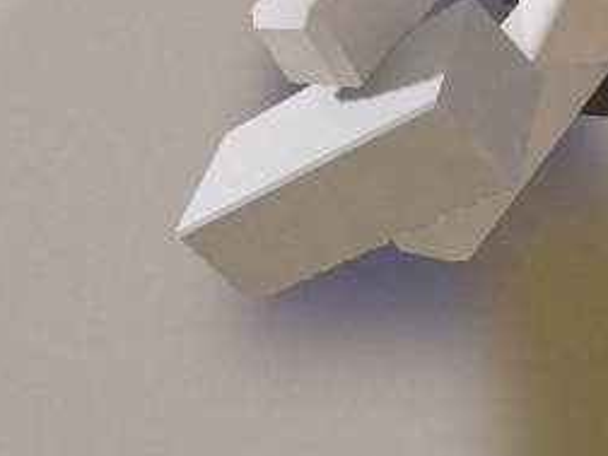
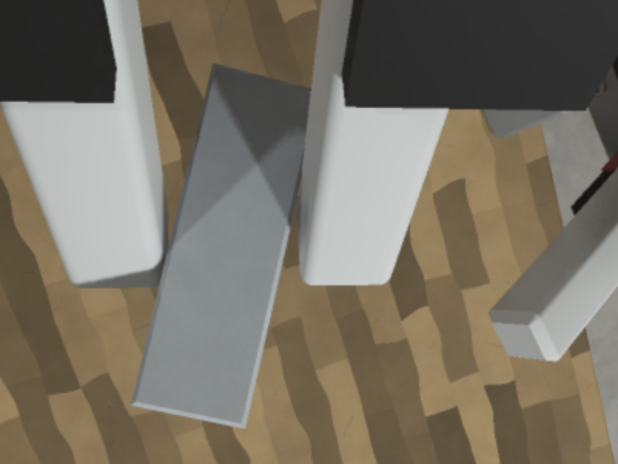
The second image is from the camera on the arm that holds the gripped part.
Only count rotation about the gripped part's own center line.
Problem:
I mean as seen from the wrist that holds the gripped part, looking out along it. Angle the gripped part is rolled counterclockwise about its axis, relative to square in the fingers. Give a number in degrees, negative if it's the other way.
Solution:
-14

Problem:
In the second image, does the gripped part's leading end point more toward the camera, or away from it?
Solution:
away
